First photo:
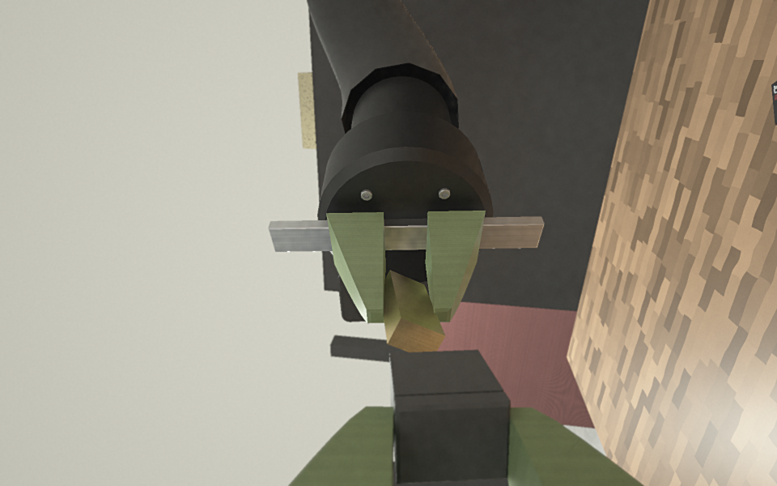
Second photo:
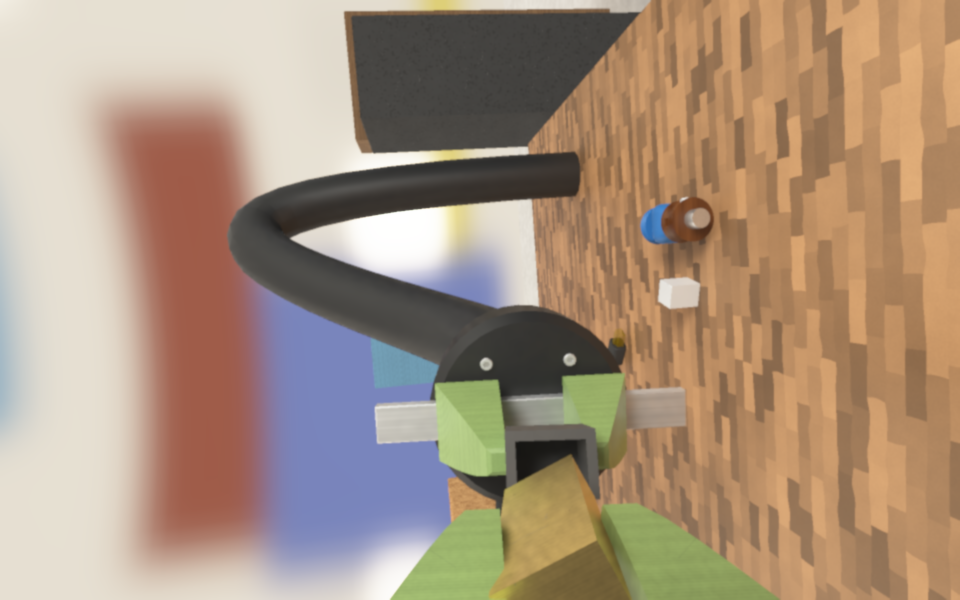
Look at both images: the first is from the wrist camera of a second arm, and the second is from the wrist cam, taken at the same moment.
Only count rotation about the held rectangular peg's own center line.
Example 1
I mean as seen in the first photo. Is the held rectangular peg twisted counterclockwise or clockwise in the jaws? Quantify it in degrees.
27° clockwise
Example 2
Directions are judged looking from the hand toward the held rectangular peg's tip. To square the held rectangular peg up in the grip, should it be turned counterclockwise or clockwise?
clockwise
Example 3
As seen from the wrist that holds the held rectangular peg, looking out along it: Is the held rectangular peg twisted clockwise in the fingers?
no
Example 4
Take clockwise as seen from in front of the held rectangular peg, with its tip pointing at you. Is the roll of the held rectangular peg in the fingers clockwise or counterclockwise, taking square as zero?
clockwise
